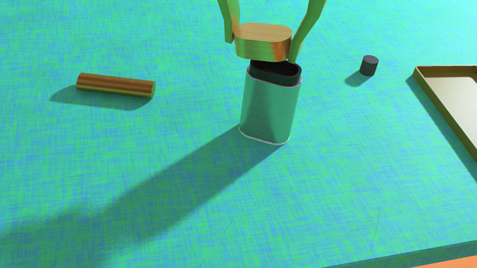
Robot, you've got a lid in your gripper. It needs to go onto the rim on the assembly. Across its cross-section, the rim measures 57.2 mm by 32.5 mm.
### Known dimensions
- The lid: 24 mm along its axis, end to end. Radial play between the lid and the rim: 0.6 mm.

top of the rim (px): [275, 65]
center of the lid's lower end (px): [263, 51]
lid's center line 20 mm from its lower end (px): [263, 35]
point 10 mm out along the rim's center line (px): [277, 58]
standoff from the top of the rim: 10.6 mm
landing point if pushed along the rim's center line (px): [262, 59]
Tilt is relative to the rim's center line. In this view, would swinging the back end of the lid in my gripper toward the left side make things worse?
Yes
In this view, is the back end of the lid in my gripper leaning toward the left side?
Yes
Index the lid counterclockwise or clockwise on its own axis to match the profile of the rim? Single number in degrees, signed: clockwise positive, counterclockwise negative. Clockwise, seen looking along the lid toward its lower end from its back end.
0.1
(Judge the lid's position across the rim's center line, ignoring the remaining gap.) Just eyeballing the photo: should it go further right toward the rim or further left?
It should go further right.
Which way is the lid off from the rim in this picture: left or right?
left
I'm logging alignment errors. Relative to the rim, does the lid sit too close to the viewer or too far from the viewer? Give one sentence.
It sits too far from the viewer.
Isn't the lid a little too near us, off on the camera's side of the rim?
No
